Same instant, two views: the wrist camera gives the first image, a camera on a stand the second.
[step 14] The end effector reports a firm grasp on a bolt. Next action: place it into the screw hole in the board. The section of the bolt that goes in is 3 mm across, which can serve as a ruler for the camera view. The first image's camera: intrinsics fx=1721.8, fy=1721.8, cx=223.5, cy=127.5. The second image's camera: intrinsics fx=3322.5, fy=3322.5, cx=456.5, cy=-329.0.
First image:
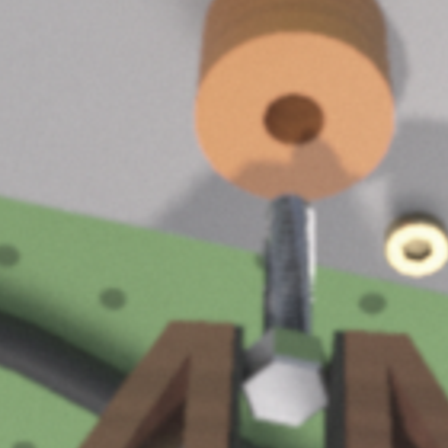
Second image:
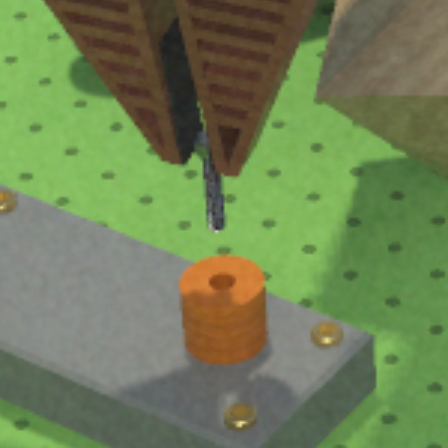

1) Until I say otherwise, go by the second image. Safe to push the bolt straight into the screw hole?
Yes. It's lined up and straight, so guide it straight in.
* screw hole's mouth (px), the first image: (293, 119)
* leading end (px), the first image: (289, 211)
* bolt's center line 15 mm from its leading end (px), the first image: (286, 364)
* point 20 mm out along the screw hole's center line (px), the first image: (293, 299)
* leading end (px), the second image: (216, 226)
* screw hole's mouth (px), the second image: (222, 281)
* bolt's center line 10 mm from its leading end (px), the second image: (212, 175)
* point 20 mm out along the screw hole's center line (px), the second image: (214, 181)
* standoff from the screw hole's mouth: 11.0 mm
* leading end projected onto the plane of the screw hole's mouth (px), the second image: (220, 281)
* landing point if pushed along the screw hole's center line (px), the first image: (289, 119)
